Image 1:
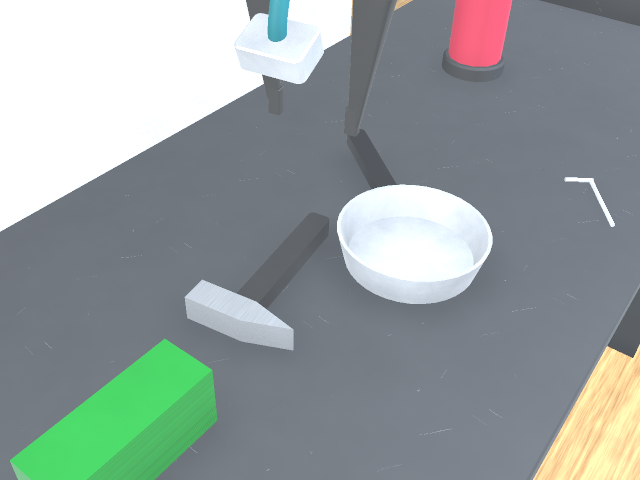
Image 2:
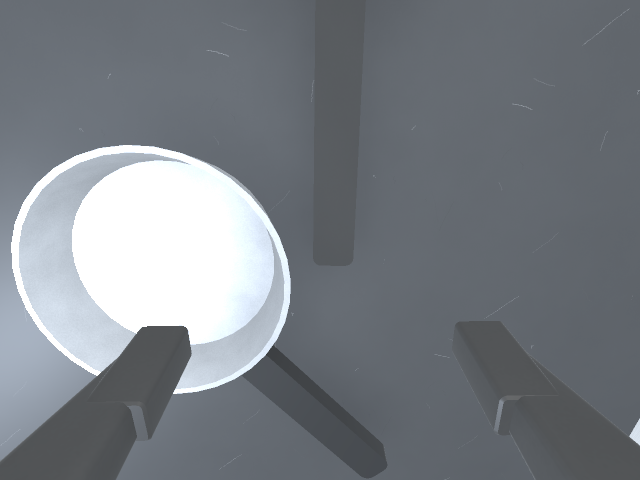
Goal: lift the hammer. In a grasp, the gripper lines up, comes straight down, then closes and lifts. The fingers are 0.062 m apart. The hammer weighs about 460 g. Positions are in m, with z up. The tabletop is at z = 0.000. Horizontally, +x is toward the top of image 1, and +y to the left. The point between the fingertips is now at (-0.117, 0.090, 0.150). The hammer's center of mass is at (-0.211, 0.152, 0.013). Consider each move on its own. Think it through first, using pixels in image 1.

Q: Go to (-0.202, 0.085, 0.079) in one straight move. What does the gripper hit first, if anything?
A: Path of the gripper's tip: (313, 122) to (315, 248)
Height above the table: 0.150 m to 0.079 m
Nothing is in the way.
Answer: Nothing

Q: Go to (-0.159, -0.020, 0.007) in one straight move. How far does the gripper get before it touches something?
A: Path of the gripper's tip: (313, 122) to (423, 279)
Height above the table: 0.150 m to 0.007 m
After 0.167 m, a finger hits the pan at (455, 282).
Answer: About 0.167 m
